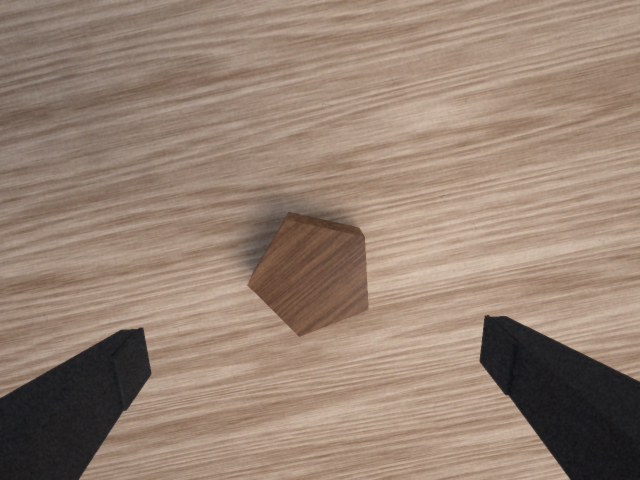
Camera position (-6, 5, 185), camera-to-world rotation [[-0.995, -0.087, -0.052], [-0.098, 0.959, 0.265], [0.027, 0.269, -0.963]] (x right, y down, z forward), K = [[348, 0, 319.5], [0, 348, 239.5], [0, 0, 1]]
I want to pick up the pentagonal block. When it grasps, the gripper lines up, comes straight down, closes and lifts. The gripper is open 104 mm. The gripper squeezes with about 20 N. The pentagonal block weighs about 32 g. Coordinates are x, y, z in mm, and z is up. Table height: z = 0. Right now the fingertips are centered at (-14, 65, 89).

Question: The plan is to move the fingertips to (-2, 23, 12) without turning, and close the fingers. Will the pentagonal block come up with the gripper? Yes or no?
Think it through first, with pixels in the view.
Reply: Open fingertips: (190, 183) and (402, 177)
Their height above the table: 12 mm
Way in: clear.
Between the pads: nothing. They close 9 mm to the side of it.
Answer: No
